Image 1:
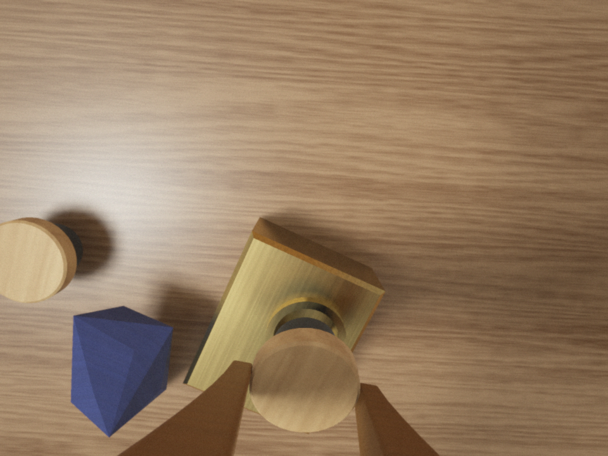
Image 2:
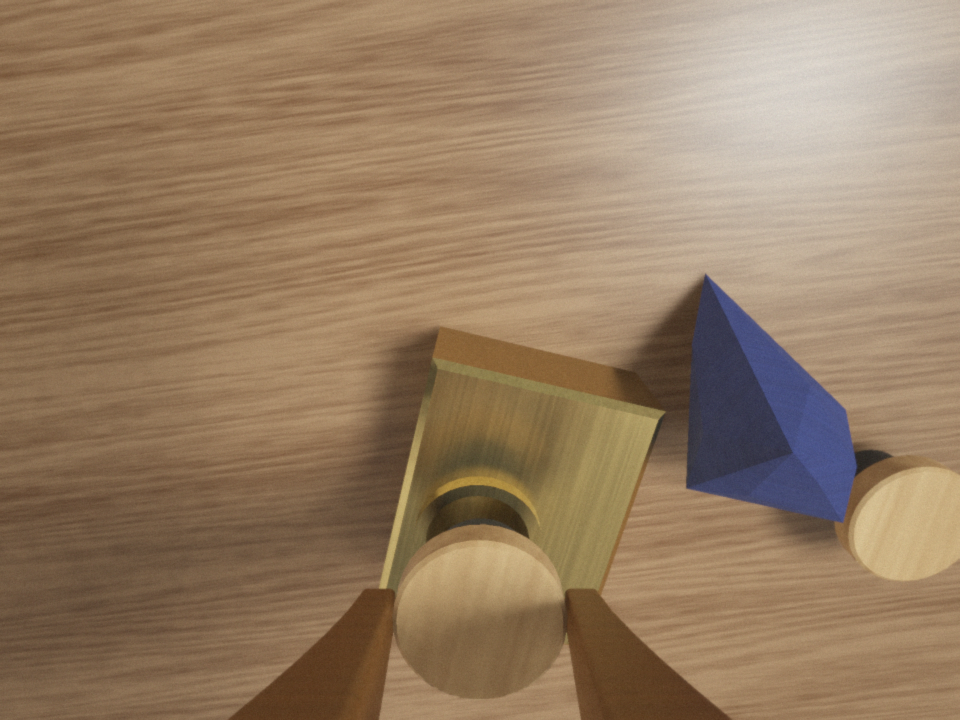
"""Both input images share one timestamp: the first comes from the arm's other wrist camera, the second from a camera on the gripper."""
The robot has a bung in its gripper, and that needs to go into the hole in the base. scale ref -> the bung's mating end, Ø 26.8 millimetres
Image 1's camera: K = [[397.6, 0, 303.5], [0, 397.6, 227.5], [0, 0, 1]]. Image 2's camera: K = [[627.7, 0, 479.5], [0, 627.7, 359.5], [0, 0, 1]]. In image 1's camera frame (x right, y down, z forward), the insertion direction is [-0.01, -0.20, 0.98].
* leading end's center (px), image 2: (480, 565)
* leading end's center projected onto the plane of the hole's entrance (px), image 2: (480, 547)
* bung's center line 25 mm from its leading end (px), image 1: (304, 389)
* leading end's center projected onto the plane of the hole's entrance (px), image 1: (304, 336)

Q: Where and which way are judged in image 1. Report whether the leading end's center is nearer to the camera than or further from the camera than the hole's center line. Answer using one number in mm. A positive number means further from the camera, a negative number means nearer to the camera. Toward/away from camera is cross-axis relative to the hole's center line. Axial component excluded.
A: -2

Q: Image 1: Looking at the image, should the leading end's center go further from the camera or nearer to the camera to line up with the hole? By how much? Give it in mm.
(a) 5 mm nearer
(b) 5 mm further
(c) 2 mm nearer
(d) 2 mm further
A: d
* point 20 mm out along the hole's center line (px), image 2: (477, 591)
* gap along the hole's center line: 8 mm
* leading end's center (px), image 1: (304, 345)

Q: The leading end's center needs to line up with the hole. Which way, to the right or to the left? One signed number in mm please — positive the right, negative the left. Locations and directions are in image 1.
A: 0
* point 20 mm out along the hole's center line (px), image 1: (306, 365)

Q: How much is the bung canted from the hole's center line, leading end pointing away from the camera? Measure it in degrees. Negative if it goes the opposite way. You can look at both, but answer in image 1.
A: -6.8
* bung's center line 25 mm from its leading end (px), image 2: (479, 623)
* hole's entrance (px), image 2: (477, 542)
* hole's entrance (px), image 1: (305, 339)
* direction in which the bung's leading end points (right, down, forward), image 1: [0.01, -0.32, 0.95]

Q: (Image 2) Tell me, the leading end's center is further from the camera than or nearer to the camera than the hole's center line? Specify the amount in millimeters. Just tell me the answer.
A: further, 2 mm

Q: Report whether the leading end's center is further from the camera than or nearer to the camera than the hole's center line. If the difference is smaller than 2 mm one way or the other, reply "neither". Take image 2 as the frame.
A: neither
